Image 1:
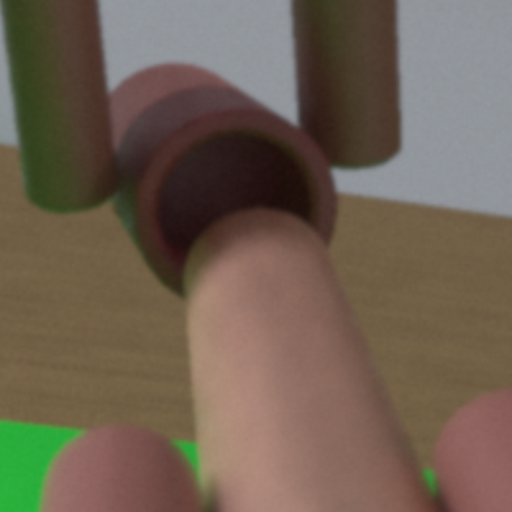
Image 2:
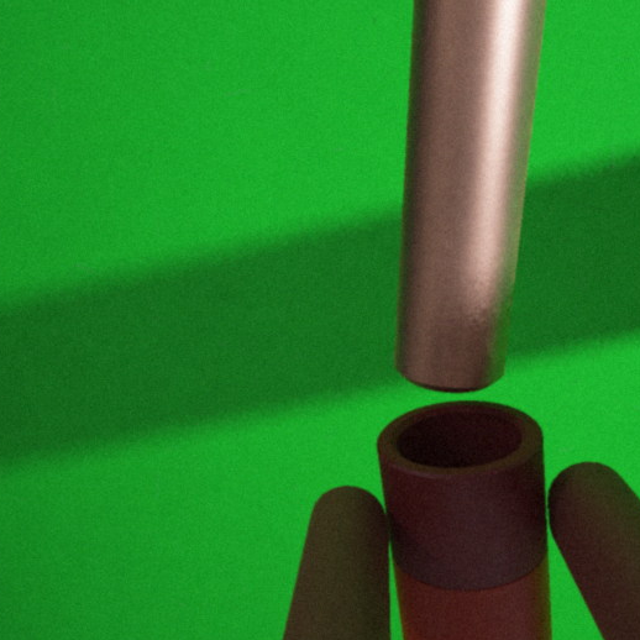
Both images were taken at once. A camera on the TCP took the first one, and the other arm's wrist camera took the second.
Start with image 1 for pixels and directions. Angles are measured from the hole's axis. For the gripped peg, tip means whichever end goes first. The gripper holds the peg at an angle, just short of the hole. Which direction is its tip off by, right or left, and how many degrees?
Right, 9 degrees
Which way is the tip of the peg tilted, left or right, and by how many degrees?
Right, 9 degrees
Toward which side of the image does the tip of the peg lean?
Right
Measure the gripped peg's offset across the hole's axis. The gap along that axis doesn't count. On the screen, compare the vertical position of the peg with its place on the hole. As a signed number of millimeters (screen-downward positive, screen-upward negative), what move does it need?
-5.9 mm
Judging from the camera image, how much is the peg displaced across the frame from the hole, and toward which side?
1.1 mm toward the right
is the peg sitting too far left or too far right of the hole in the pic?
too far right
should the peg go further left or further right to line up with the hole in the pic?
further left
